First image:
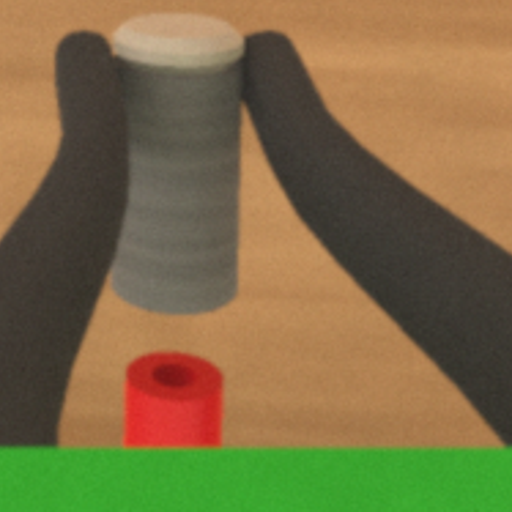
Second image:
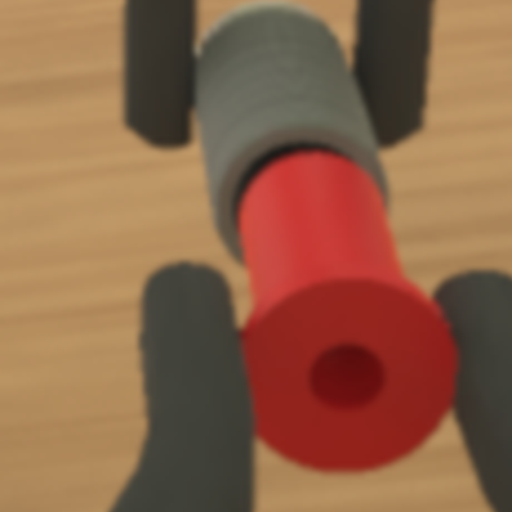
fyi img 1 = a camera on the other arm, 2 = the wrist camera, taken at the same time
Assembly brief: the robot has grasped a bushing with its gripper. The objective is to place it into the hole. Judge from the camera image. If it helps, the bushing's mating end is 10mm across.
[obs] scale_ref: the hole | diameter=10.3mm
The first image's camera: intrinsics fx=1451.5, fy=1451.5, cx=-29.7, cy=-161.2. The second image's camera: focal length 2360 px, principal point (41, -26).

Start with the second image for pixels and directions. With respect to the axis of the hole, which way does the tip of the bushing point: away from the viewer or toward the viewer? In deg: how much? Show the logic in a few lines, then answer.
If it were straight, the bushing would be seen about 25° from end-on
It's seen about 27° from end-on
Its tail end leans 27 - 25 = 2° away from the viewer, so its tip points toward the viewer
Answer: Toward, 2°

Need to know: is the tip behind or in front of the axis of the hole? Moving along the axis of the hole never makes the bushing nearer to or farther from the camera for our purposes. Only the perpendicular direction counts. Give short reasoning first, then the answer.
The second image: tip at (312, 220), hole at (301, 205)
The first image: tip at (174, 375), hole at (173, 288)
Let g be the gap along the axis, d the offset away from the second image's camera, and s the offset to the right in the second image
s ≈ 0.5 mm
In the second image it looks 1.1 mm out along the axis: 0.42 g + 0.91 d = 1.1
In the first image it looks 8.5 mm out along the axis: 0.92 g - 0.4 d + 0.05 s = 8.5
Solving: g = 8.1 mm, d = -2.5 mm
Answer: In front
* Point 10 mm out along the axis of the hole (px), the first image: (172, 380)
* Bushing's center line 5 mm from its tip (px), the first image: (173, 420)
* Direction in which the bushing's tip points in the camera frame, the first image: [0.01, -0.99, -0.15]
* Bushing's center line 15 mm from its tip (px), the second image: (335, 324)
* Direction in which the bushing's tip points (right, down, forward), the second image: [0.01, -0.34, 0.94]
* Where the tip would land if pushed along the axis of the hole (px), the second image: (300, 173)
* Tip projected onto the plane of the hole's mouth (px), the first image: (175, 299)
